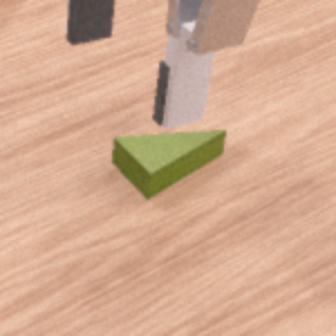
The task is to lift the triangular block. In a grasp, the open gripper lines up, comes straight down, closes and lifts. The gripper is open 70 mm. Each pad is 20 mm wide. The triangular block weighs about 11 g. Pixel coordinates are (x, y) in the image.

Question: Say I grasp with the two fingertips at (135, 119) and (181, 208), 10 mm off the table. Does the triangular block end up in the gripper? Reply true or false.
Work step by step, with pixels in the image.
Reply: Way in: clear.
The fingers overlap it by 5 mm from their tips.
Width at the pads: 29 mm
Once gripped, the pads press on it head-on.
Weight: about 11 g
Center of mass: (162, 159), 6 mm horizontally from the middle of where it's gripped
The pads can hold that.
Answer: true
